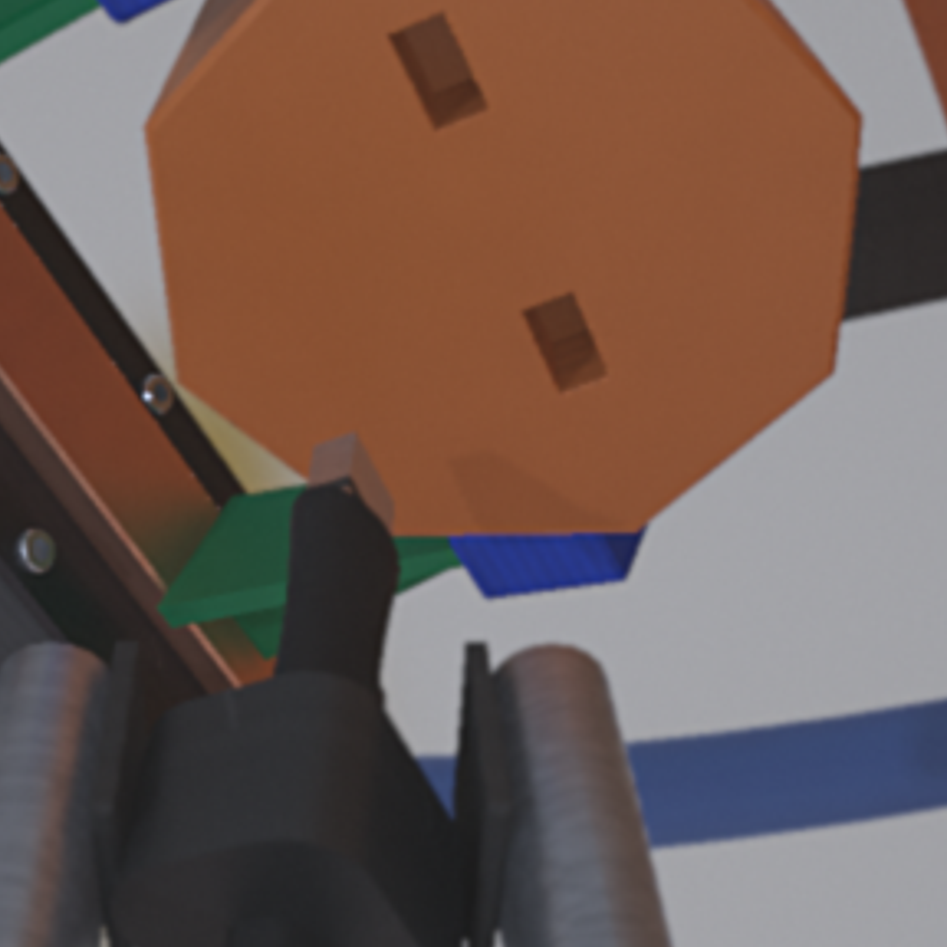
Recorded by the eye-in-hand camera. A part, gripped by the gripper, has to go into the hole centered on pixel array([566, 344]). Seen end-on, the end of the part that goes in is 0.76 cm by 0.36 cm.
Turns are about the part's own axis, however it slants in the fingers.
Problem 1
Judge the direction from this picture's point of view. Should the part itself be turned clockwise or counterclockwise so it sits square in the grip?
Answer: clockwise
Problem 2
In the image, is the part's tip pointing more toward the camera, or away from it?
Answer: away
